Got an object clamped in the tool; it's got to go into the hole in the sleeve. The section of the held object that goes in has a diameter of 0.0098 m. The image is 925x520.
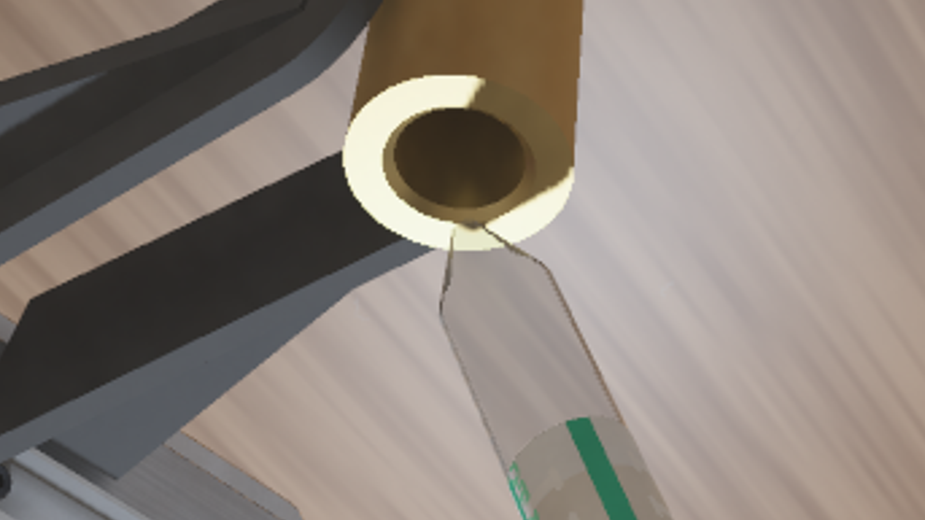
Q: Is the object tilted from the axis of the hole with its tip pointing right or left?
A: Left
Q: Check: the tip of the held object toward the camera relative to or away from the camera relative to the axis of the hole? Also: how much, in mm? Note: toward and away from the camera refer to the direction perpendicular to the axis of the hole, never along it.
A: Away, 6.4 mm
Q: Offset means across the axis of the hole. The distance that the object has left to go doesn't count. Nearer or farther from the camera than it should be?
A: farther
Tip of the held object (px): (465, 230)
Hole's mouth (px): (459, 166)
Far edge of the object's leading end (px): (464, 241)
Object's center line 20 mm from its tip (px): (541, 398)
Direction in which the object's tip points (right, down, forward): [-0.37, -0.66, 0.66]
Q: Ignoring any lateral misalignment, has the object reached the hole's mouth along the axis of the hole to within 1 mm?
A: Yes
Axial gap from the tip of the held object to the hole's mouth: 0.6 mm
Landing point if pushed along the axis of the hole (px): (466, 225)
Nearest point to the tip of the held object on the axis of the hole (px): (458, 171)
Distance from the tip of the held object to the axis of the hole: 6.5 mm
